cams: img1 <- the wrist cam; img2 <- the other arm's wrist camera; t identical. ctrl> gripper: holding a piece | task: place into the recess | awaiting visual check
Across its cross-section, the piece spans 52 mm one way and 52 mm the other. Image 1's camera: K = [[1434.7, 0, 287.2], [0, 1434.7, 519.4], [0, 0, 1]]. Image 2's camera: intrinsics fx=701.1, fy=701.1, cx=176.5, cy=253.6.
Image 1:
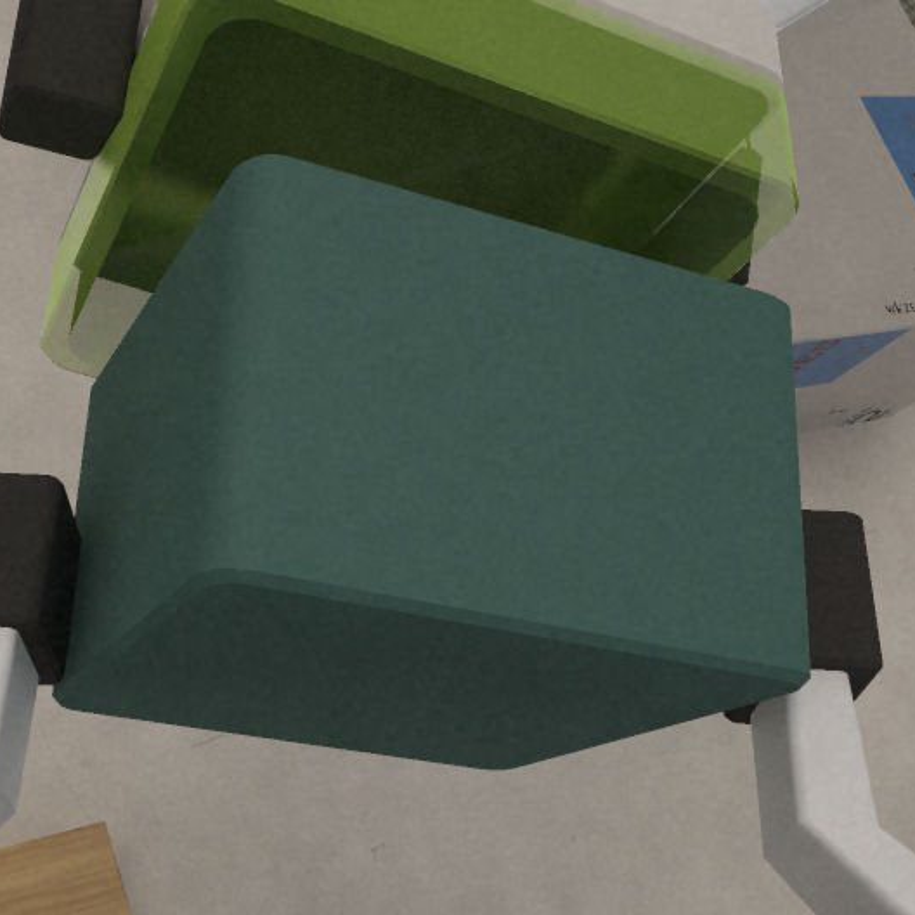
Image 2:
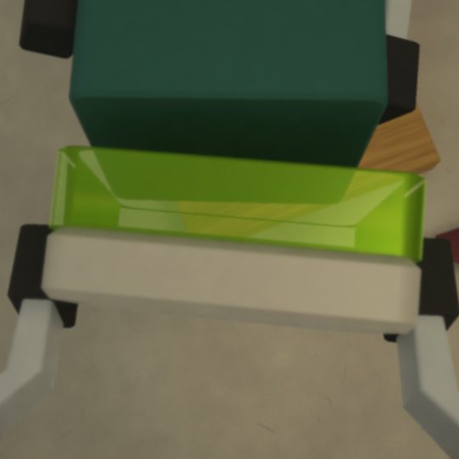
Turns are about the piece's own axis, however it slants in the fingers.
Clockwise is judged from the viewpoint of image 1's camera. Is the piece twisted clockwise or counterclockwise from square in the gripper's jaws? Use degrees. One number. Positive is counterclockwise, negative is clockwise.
-24

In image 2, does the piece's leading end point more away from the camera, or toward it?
toward

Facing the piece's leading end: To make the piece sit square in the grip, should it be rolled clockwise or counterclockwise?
clockwise
